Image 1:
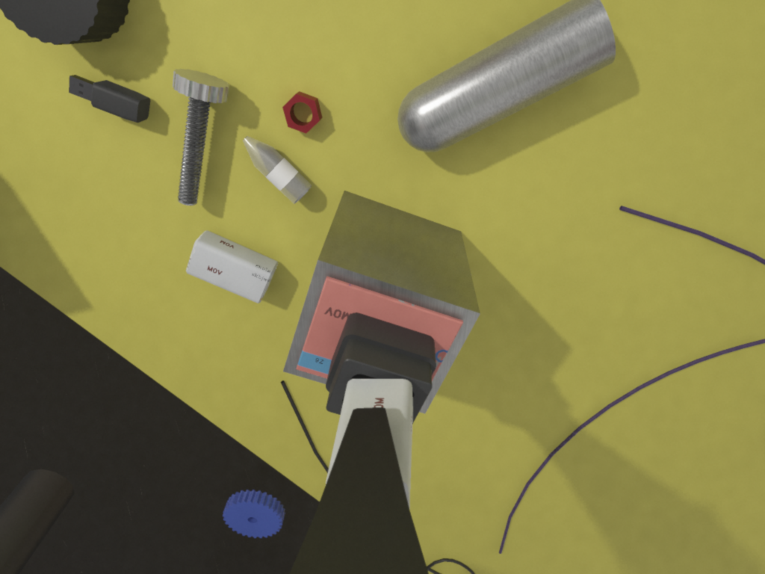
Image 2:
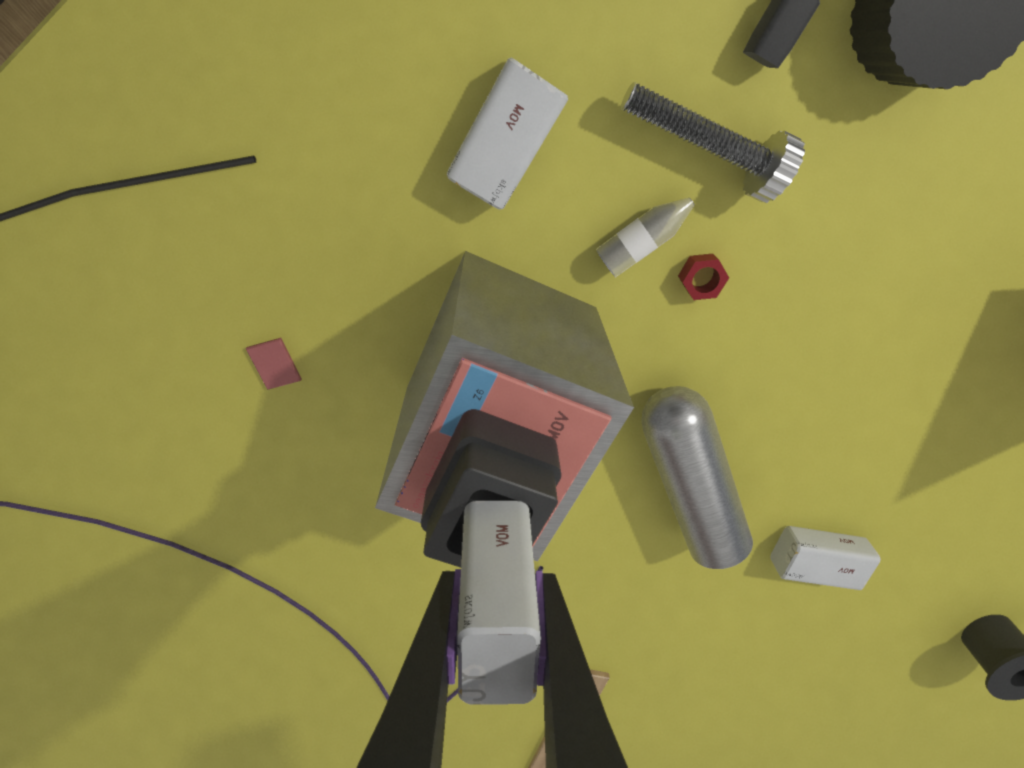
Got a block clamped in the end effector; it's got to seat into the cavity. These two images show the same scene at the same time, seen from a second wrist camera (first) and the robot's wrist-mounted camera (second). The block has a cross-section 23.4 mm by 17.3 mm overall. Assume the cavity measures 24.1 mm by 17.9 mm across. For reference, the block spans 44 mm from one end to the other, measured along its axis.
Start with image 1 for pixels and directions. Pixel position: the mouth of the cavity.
(377,398)
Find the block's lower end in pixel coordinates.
(380,395)
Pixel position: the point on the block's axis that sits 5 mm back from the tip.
(379,405)
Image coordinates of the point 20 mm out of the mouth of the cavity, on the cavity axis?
(374,441)
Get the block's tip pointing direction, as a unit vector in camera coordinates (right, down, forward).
[0.08, -0.49, 0.87]
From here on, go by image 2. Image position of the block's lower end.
(496,533)
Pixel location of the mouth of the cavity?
(489,528)
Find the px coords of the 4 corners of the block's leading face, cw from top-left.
(468,501), (525,501), (522,563), (468,563)
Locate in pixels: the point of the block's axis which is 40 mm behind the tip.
(498,654)
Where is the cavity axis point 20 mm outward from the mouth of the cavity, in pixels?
(488,583)
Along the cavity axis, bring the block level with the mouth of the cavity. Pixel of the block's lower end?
(496,532)
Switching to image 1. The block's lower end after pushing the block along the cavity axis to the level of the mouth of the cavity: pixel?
(380,394)
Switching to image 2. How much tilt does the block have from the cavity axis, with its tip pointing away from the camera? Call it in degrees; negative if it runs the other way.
2
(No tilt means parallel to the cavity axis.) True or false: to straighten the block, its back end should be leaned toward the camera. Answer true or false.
false
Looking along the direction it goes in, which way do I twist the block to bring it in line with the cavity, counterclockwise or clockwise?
Twist it 23° clockwise.
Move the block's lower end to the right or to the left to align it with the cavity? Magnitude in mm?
left, 2.0 mm
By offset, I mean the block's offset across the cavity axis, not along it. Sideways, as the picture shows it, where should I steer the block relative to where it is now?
Further left
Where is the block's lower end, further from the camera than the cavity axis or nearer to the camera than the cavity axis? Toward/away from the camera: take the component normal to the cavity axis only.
further
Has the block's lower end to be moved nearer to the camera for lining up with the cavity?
yes
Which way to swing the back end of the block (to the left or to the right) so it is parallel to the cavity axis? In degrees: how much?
left, 1°
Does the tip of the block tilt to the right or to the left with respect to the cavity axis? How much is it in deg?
left, 1°
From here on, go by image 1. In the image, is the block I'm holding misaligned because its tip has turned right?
Yes
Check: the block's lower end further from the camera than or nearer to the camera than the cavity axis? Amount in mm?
nearer, 2.1 mm
